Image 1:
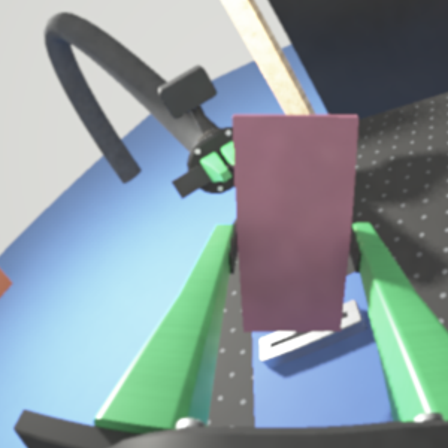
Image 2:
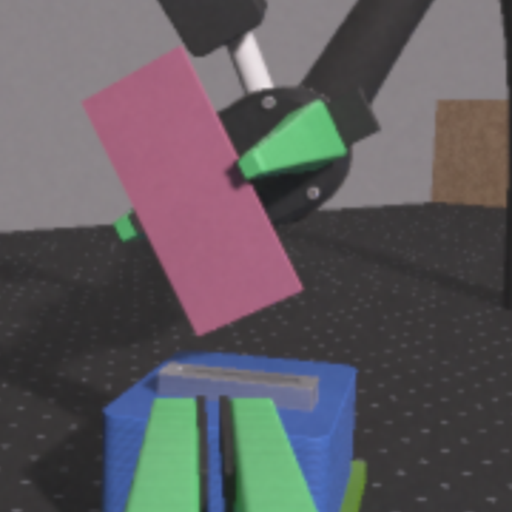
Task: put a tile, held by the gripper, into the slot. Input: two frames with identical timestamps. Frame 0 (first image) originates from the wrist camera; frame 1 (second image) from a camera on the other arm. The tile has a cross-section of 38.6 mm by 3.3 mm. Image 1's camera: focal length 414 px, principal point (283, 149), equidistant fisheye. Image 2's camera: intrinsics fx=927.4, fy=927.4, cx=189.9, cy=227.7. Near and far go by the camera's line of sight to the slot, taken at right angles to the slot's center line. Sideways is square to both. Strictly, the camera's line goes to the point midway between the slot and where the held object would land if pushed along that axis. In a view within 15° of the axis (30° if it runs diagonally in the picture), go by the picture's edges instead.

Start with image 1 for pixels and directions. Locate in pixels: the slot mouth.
(307, 330)
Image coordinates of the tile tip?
(292, 330)
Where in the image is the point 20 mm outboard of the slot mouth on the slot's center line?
(287, 304)
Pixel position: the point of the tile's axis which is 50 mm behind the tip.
(294, 221)
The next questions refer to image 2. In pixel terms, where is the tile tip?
(249, 313)
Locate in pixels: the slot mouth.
(238, 374)
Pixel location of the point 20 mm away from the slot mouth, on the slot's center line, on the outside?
(240, 312)
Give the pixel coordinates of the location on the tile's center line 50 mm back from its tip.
(181, 175)
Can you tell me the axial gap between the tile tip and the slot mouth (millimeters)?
17.3 mm
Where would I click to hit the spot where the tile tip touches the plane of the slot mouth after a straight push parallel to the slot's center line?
(247, 365)
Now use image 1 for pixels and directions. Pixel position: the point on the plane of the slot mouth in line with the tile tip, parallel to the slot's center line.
(310, 352)
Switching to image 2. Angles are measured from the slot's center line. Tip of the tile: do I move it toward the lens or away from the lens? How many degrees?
Away from the lens, 2°
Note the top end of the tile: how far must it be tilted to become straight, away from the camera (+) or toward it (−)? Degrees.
-2°
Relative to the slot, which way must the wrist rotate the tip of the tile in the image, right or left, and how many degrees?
Left, 28 degrees
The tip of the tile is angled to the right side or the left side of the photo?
It is angled to the right side.
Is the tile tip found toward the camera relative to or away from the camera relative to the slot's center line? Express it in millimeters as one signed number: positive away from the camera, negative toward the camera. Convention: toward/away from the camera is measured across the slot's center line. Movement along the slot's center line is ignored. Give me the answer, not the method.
12.8
